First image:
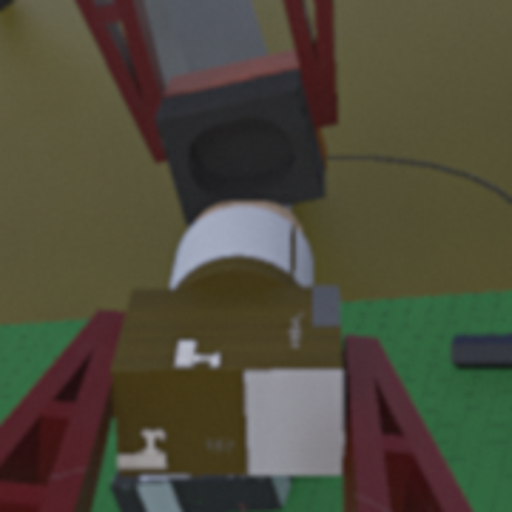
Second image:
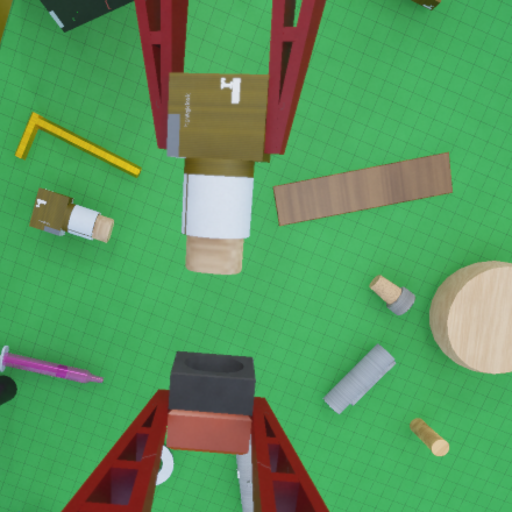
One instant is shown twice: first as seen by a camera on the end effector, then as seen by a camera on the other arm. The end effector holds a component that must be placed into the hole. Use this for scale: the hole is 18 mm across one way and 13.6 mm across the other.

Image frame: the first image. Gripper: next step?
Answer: Twist the component 12° counterclockwise, as seen from its rear end. Shift the component 3.1 mm left and 1.4 mm closer to the camera. Then push it straight in.
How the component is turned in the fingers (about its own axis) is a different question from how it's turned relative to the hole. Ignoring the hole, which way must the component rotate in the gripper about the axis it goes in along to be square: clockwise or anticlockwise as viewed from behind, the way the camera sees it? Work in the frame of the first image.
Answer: clockwise
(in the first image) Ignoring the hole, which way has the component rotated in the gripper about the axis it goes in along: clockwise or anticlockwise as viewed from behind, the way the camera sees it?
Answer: anticlockwise
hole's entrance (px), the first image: (240, 159)
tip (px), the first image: (247, 237)
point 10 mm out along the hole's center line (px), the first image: (236, 181)
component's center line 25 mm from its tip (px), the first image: (239, 315)
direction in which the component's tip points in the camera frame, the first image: [0.03, -0.36, 0.93]
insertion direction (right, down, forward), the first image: [0.05, -0.36, 0.93]
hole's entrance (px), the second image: (214, 364)
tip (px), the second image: (213, 270)
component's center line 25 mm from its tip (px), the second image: (218, 181)
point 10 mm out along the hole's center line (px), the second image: (216, 332)
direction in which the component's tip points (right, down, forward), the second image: [-0.05, 0.96, 0.28]
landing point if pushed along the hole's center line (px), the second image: (206, 360)
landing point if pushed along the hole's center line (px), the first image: (257, 170)
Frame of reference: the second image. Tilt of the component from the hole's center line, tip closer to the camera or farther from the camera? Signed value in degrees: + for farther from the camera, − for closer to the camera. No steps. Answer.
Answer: -1
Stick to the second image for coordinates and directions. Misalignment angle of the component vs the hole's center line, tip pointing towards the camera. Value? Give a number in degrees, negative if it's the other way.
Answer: 1
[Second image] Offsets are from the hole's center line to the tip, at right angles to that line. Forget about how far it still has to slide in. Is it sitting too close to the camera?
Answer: No
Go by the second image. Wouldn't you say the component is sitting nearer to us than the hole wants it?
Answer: No
